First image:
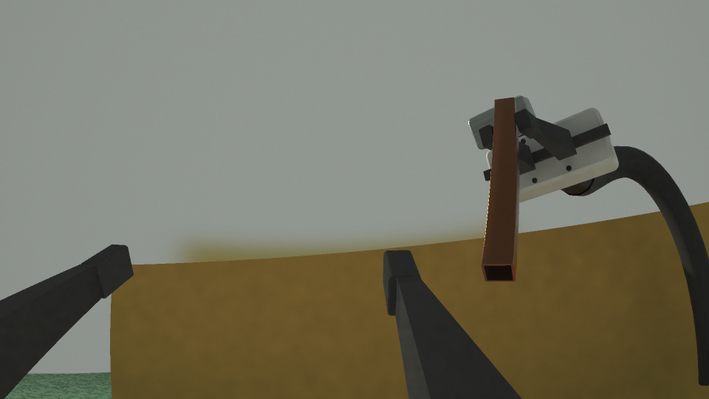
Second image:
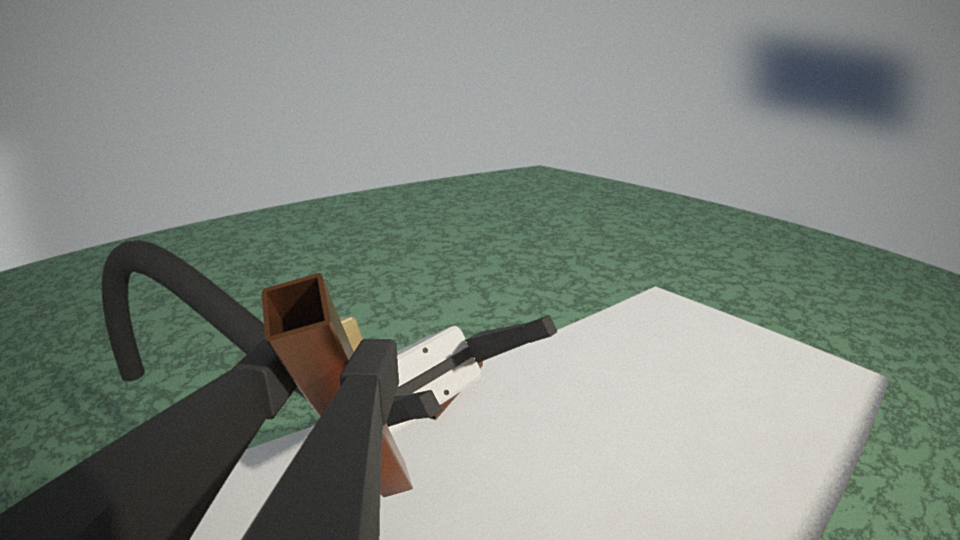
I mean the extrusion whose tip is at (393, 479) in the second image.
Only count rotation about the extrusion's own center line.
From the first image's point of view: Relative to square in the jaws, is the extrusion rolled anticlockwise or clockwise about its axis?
clockwise
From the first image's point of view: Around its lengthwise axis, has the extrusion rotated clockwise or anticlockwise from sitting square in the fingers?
clockwise
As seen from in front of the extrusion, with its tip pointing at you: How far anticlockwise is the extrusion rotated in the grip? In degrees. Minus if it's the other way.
-20
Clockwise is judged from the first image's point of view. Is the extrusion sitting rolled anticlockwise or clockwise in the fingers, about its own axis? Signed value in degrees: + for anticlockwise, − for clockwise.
-20
